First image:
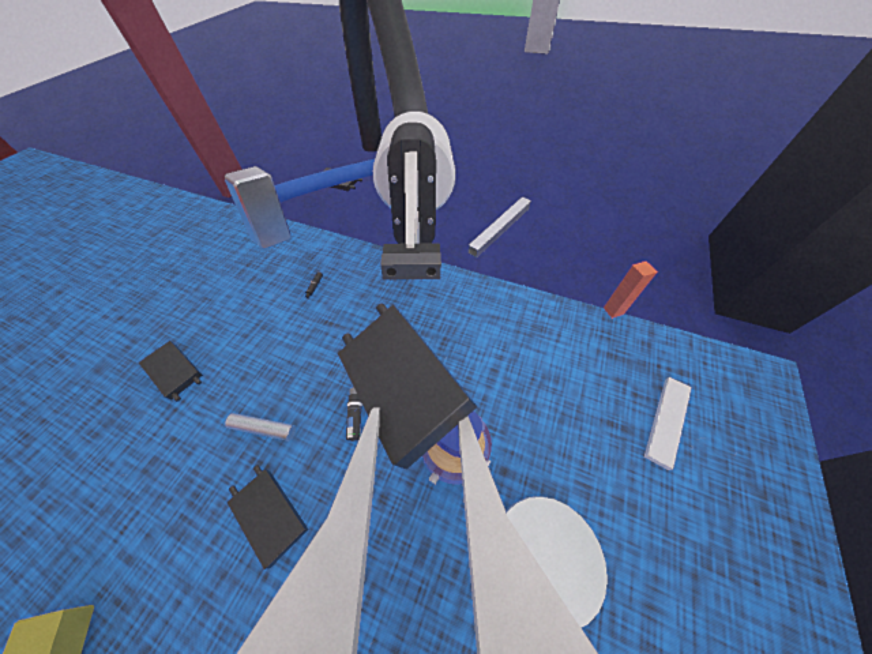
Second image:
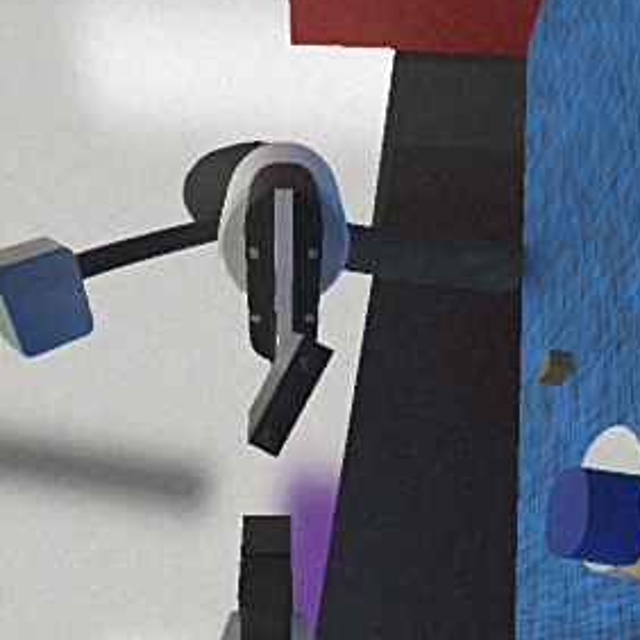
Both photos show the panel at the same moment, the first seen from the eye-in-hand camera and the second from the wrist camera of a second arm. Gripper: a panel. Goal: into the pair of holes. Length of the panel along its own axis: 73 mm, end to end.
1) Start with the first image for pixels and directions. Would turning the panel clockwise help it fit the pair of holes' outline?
Yes.
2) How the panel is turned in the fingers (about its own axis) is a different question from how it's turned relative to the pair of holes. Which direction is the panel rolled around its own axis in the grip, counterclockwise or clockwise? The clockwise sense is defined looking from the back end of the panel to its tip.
Counterclockwise
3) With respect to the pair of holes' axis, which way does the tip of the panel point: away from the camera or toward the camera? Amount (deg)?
9° away
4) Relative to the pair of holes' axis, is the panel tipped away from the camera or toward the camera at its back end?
Toward
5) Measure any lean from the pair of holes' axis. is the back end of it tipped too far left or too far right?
right
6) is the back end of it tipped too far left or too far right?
right
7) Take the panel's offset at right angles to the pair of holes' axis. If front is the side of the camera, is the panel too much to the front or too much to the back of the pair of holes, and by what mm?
Too much to the back, 11 mm.
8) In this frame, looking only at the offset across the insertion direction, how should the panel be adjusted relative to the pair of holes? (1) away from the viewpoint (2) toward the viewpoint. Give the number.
2
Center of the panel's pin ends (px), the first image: (363, 321)
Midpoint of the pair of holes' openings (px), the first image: (411, 272)
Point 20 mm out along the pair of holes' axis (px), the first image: (410, 294)
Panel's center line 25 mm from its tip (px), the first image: (383, 352)
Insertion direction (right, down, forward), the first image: [-0.01, -0.69, 0.72]
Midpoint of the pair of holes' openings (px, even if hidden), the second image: (268, 558)
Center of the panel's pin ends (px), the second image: (292, 402)
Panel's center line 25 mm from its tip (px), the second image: (287, 391)
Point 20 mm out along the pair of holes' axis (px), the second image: (269, 500)
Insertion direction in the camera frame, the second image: [-0.01, 0.67, -0.74]
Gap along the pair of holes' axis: 34 mm
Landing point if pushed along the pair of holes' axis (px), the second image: (294, 493)
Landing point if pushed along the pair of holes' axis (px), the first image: (370, 281)
